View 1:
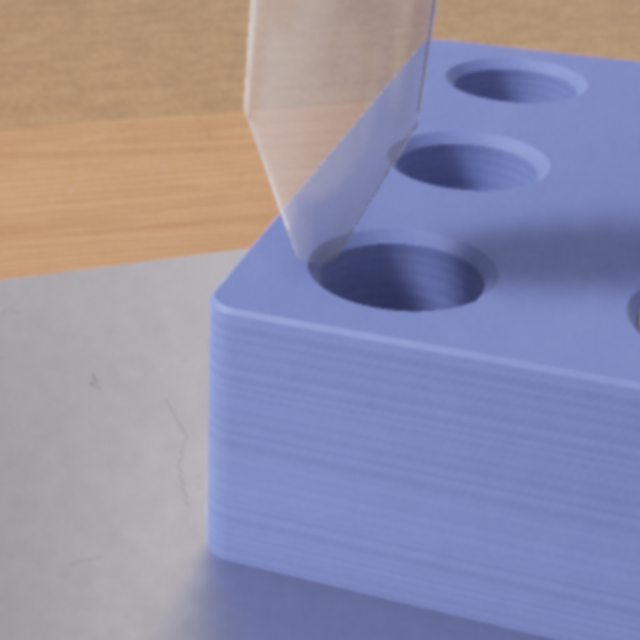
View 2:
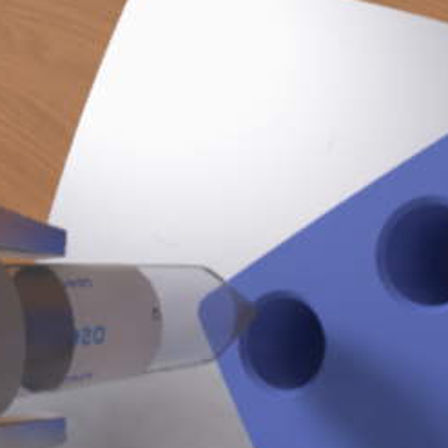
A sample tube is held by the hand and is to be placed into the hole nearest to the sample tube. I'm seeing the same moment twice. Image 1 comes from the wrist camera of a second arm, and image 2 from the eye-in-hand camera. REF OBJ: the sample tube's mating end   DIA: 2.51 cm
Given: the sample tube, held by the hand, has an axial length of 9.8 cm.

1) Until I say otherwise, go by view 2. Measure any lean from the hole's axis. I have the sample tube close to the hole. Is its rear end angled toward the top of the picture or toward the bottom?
Bottom

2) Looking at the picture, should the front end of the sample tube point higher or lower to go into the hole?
lower

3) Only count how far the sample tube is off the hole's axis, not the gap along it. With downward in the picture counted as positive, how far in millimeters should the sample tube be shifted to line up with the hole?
+9.1 mm

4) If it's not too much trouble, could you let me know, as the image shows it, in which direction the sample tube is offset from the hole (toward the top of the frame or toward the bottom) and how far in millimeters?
Toward the top of the frame, 9.1 mm

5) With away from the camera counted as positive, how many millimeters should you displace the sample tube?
-9.8 mm

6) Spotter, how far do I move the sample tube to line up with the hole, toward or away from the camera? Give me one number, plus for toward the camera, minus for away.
+9.8 mm

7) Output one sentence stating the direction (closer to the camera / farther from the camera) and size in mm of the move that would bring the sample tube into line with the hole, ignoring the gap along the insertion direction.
Move it 9.8 mm closer to the camera.
